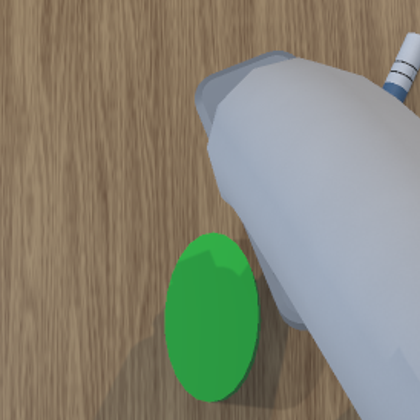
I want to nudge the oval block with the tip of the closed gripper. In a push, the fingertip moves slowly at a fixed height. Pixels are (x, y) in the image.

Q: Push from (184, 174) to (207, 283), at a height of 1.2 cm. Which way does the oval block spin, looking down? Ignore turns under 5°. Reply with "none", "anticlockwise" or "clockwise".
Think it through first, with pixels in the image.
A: In the image, it goes mostly down.
The center of mass is at (213, 318).
The push's line passes through the center of mass.
Pushing down, through the center of mass, slides it with almost no turn.
Answer: none
